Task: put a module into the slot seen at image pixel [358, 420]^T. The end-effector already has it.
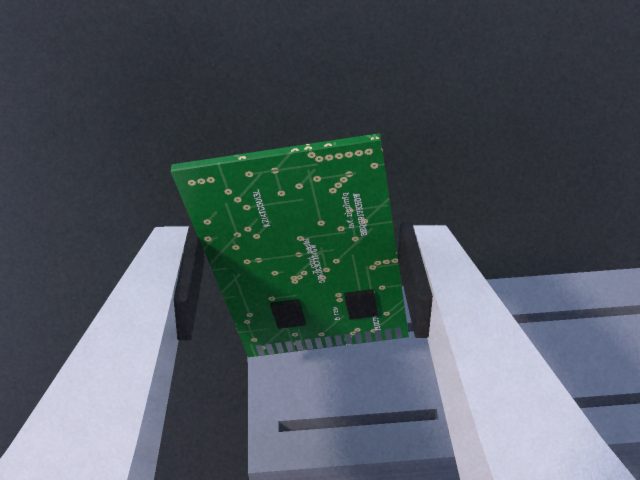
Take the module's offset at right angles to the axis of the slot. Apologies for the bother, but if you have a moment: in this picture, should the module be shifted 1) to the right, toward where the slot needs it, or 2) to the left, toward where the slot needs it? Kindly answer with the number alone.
1
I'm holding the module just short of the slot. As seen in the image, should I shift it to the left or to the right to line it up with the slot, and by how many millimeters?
To the right, 6 mm
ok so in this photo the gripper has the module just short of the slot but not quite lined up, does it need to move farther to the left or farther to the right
farther to the right
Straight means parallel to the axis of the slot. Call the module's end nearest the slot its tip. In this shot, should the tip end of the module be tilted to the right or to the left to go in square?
It should be tilted to the left.
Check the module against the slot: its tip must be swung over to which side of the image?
Left
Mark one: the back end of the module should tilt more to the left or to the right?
right
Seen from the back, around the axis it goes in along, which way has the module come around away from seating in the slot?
Clockwise
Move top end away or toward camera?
away
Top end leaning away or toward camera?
toward
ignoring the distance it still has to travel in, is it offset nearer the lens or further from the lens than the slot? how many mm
further from the lens, 7 mm
